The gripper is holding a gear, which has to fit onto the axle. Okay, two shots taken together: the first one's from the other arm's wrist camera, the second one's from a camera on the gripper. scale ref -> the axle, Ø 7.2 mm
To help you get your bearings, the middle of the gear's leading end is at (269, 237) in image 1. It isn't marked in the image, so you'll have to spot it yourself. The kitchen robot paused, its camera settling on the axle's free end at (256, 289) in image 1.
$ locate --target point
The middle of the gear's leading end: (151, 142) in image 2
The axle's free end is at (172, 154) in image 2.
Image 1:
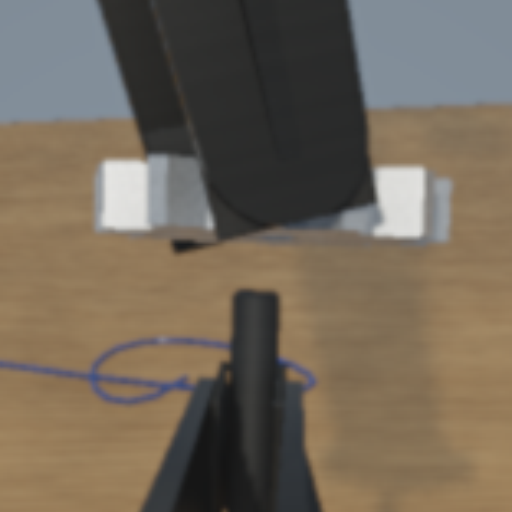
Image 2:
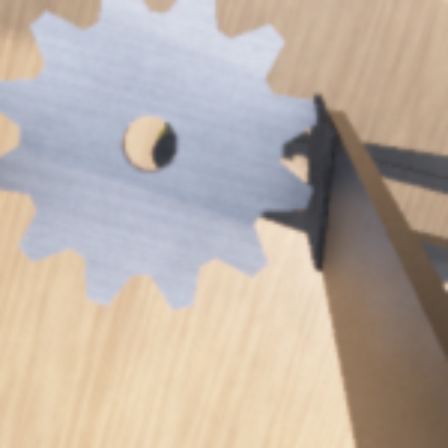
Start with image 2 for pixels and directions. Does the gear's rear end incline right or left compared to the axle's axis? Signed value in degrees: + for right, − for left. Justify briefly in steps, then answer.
Leading end at (151, 142)
10 mm back along its center line: (149, 145)
If it were straight, that would be at (149, 145)
The difference has a component of 0.0 px right
At about 6.45 px/mm, that's 0.0 / 6.45 = 0.0 mm
Its rear end leans asin(0.0 / 10) = 0° that way
Final answer: 0
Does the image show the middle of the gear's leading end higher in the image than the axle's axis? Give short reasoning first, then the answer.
Leading end at (151, 142), axle at (172, 154)
Gap along the axis ≈ 7.9 mm
Pushed straight on, it lands at (153, 140)
Its miss has a component of 13.7 px toward the top of the picture
Scale that way ≈ 5.84 px/mm
Offset = 13.7 / 5.84 = 2.3 mm
Final answer: yes
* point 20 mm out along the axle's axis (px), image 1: (261, 151)
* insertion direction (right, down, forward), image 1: [-0.04, 1.00, 0.08]
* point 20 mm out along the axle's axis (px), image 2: (169, 161)
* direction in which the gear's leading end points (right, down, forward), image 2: [0.04, -0.06, 1.00]
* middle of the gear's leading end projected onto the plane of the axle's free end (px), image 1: (267, 290)
